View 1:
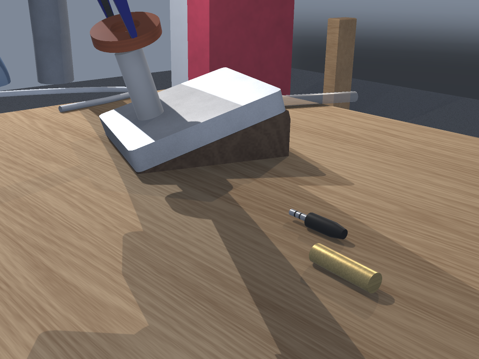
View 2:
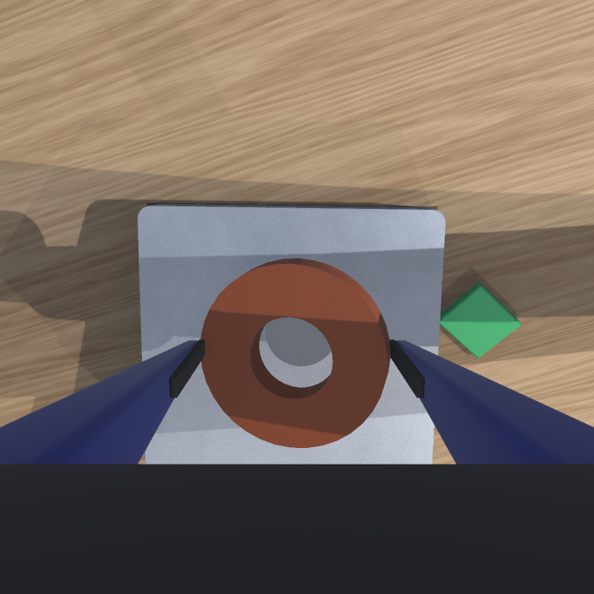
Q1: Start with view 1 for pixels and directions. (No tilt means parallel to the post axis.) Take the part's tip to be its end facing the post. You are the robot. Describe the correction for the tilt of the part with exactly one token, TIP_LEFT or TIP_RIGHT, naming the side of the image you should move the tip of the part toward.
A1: TIP_RIGHT
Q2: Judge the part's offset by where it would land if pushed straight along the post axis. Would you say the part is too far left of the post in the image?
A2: No
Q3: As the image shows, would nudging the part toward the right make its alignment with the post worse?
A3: Yes
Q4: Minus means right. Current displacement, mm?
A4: -2.7 mm
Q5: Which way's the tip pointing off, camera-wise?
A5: Away from the camera.
